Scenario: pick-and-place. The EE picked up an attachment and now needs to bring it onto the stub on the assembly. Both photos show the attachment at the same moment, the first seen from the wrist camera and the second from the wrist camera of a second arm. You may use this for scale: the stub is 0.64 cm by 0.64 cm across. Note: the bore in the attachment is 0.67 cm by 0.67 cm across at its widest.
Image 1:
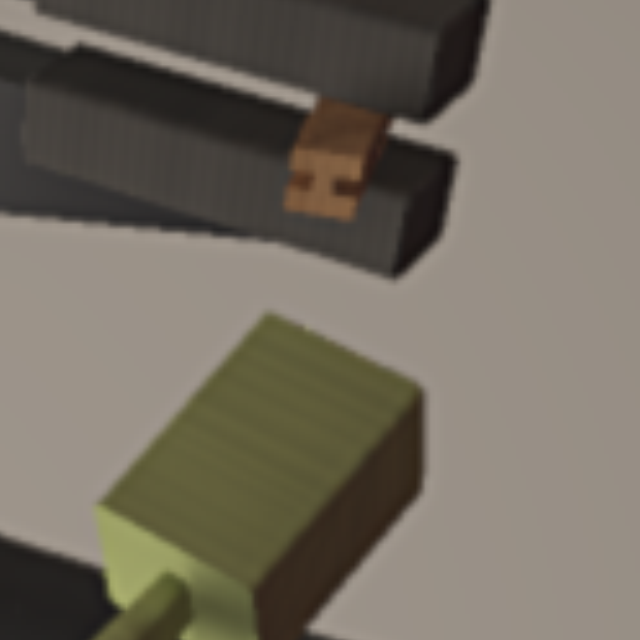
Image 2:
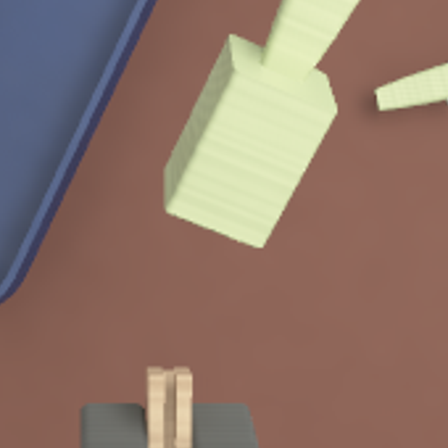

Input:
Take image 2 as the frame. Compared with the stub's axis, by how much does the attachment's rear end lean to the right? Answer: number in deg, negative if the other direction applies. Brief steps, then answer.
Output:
Leading end at (211, 208)
30 mm back along its center line: (301, 33)
If it were straight, that would be at (215, 8)
The difference has a component of 83.5 px to the right
At about 6.9 px/mm, that's 83.5 / 6.9 = 12.1 mm
Its rear end leans asin(12.1 / 30) = 24° that way, so its leading end points to the left
Final answer: 24
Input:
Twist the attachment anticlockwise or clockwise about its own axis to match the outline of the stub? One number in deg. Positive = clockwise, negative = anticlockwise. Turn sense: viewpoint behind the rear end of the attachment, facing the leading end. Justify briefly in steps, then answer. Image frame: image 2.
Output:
Across its leading end, its midline runs from (163, 189) to (259, 227)
Matched to the stub, that would run from (163, 188) to (259, 227)
So it's rolled about 1° anticlockwise
Final answer: 1
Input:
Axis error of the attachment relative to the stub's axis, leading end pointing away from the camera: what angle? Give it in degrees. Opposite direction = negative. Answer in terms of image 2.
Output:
21
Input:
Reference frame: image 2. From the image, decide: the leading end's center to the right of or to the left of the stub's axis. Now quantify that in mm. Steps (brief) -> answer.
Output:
Leading end at (211, 208), stub at (168, 371)
Gap along the axis ≈ 24.0 mm
Pushed straight on, it lands at (209, 360)
Its miss has a component of 39.8 px to the right
Scale that way ≈ 6.51 px/mm
Offset = 39.8 / 6.51 = 6.1 mm
Final answer: 6.1 mm right
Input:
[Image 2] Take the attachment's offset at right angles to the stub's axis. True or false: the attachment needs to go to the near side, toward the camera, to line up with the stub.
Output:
True
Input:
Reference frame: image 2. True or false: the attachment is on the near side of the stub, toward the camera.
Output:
False
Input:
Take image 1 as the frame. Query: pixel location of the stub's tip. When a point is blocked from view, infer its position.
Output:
(323, 184)
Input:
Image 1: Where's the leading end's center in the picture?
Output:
(346, 401)
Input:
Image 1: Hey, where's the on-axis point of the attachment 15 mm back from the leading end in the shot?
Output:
(241, 522)
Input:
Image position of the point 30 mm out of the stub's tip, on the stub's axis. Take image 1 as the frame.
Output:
(246, 352)
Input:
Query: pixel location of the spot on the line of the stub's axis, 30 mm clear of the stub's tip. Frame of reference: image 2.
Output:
(171, 171)
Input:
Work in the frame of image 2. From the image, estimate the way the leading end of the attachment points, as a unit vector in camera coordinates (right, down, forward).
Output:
[-0.37, 0.78, 0.50]
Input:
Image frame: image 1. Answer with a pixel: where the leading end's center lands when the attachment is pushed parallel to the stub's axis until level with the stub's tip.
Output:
(400, 264)
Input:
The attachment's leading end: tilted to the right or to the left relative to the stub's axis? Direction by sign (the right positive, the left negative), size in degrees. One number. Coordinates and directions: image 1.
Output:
16
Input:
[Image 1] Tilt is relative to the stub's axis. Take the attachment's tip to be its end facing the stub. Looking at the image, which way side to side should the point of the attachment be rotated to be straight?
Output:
Left
